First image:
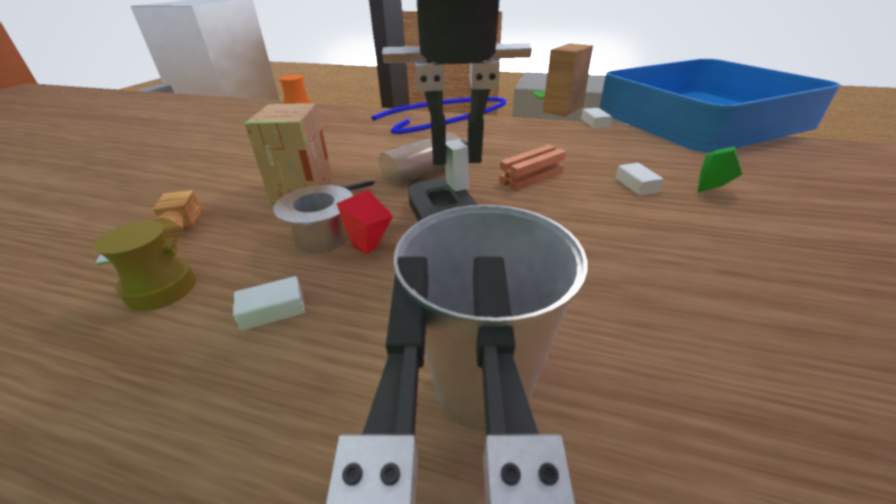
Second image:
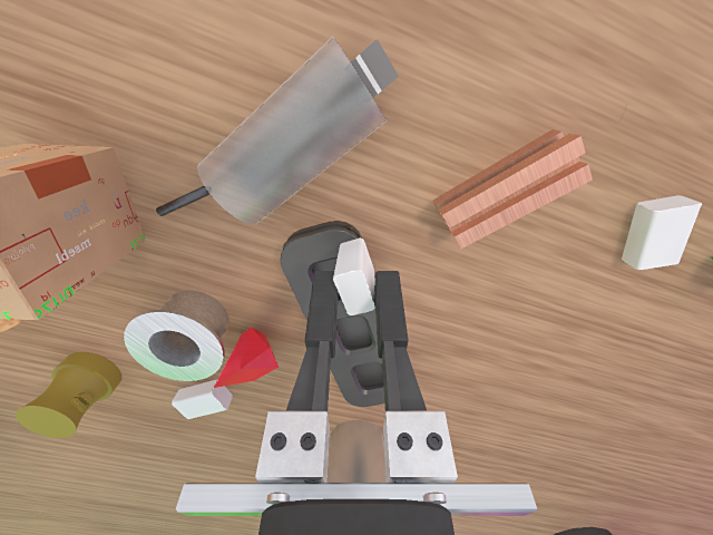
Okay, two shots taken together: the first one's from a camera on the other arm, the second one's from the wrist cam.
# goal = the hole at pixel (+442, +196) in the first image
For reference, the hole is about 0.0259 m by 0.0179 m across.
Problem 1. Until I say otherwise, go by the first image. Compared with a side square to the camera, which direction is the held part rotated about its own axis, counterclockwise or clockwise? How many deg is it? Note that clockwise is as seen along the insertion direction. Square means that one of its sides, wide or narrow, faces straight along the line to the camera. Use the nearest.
21 deg counterclockwise

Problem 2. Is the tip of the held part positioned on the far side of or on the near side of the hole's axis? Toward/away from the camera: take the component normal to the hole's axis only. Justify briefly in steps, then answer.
The first image: tip at (457, 185), hole at (442, 196)
The second image: tip at (357, 258), hole at (333, 283)
Let g be the gap along the axis, d the offset away from the first image's camera, and s the offset to the right in the first image
s ≈ 11.9 mm
In the first image it looks 8.0 mm out along the axis: 0.88 g + 0.47 d - 0.01 s = 8.0
In the second image it looks -13.6 mm out along the axis: 0.56 g - 0.83 d - 0.08 s = -13.6
Solving: g = 0.8 mm, d = 15.8 mm
Answer: far side

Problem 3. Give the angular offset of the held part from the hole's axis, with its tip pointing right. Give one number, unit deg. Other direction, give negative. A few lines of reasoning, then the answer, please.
Tip at (457, 185)
30 mm back along its center line: (455, 147)
If it were straight, that would be at (457, 148)
The difference has a component of 1.5 px left
At about 1.35 px/mm, that's 1.5 / 1.35 = 1.1 mm
Its tail end leans asin(1.1 / 30) = 2° that way, so its tip points right
Answer: +2

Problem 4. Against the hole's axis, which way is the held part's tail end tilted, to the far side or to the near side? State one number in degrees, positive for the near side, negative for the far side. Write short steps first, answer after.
If it were straight, the held part would be seen about 63° from end-on
It's seen about 66° from end-on
Its tail end leans 66 - 63 = 3° to the far side, so its tip points to the near side
Answer: -3

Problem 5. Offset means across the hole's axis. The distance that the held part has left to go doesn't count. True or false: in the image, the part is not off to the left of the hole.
True

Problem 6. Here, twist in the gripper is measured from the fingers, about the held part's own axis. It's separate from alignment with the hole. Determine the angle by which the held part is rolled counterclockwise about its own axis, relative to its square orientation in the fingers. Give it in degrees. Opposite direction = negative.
+18
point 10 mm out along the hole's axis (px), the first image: (442, 183)
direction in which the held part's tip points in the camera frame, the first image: [0.06, 0.83, 0.55]
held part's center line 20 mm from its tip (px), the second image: (355, 278)
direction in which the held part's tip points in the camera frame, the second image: [0.03, -0.47, 0.88]
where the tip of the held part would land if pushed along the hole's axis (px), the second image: (357, 257)
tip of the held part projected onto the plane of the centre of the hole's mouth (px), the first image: (457, 186)

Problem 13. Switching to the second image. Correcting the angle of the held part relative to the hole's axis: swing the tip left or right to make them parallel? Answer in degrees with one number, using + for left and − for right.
+2
